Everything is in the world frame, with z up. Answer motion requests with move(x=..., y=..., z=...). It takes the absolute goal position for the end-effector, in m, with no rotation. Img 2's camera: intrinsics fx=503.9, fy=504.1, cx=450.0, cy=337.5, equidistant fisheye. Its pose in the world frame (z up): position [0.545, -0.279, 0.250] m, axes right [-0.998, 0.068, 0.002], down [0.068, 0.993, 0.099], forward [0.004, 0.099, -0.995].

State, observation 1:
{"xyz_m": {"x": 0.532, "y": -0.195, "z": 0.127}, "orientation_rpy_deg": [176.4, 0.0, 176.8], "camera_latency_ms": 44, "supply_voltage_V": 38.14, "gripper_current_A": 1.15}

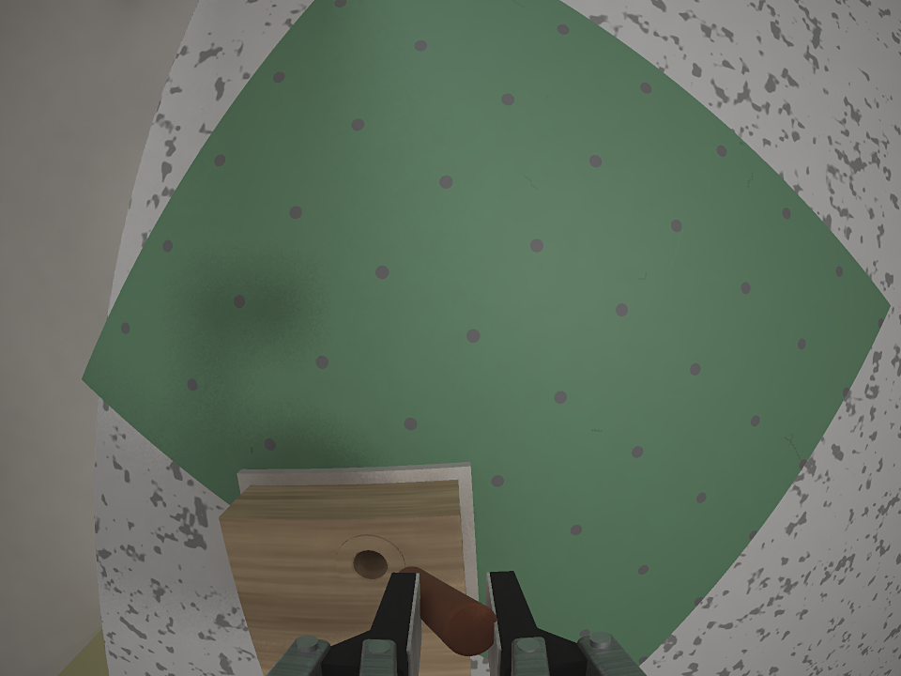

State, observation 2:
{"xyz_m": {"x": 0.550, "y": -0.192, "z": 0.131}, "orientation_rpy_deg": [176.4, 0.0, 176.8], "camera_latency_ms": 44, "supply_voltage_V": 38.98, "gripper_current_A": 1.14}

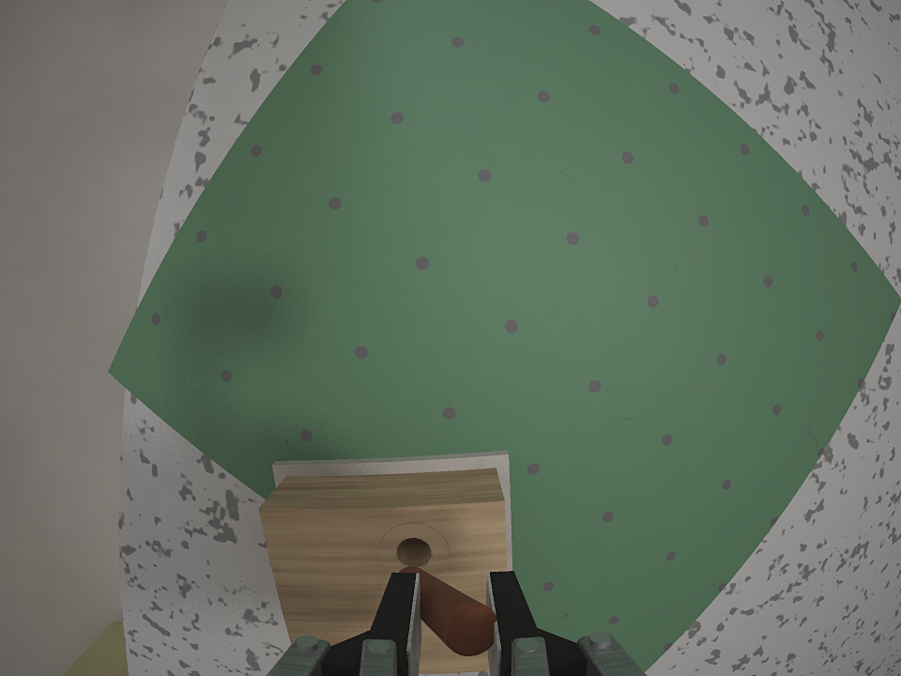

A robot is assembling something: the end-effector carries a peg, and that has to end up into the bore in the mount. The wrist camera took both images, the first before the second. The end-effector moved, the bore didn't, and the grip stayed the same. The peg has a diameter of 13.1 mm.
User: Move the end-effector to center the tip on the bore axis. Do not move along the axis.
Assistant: move(x=0.550, y=-0.196, z=0.131)
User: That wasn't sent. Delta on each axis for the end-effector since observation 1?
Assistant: {"x": 0.018, "y": 0.003, "z": 0.004}
